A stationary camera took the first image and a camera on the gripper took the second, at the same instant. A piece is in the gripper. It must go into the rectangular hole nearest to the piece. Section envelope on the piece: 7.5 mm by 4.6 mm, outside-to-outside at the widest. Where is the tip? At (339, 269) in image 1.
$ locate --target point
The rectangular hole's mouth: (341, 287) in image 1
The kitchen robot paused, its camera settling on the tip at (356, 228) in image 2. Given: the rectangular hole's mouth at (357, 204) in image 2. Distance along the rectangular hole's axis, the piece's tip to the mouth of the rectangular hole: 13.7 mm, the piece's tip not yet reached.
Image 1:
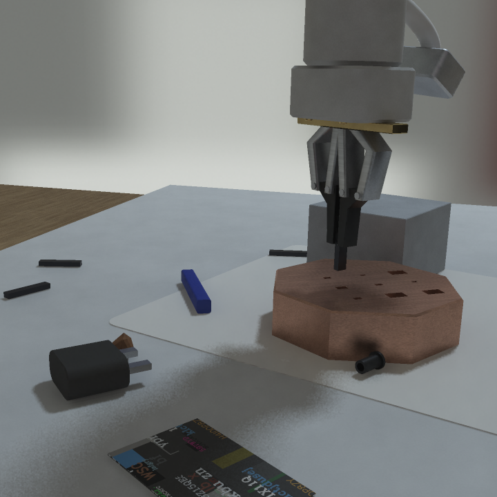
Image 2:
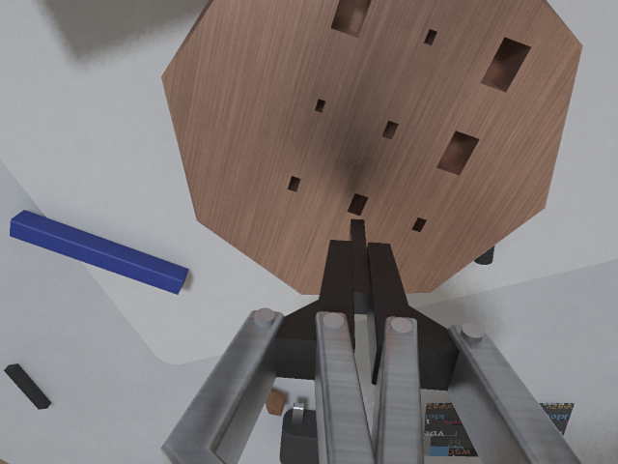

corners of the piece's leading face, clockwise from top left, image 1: (333, 269), (341, 267), (345, 269), (337, 271)
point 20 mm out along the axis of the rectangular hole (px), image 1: (343, 260)
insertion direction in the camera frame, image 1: [-0.02, 0.97, 0.25]
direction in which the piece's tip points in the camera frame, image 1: [-0.02, 0.97, 0.25]
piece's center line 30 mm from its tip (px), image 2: (359, 282)
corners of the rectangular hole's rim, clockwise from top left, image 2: (355, 193), (368, 197), (360, 216), (347, 211)
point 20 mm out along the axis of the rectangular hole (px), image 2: (359, 232)
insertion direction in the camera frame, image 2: [0.07, -0.51, 0.86]
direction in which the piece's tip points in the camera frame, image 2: [0.07, -0.51, 0.86]
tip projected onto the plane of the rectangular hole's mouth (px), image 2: (355, 210)
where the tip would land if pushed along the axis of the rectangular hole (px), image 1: (338, 287)
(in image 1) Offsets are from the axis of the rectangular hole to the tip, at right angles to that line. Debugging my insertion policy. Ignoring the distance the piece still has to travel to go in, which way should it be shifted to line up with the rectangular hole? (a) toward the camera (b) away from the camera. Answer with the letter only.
b
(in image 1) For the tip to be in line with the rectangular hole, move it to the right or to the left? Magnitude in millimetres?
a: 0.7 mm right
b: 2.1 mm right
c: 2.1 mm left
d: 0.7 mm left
b
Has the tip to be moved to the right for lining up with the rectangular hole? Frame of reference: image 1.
yes
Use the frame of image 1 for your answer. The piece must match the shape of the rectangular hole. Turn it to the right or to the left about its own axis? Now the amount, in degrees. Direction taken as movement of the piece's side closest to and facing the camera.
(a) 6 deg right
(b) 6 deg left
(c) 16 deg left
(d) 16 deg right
c
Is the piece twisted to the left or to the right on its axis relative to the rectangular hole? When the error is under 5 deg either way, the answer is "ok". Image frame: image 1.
right
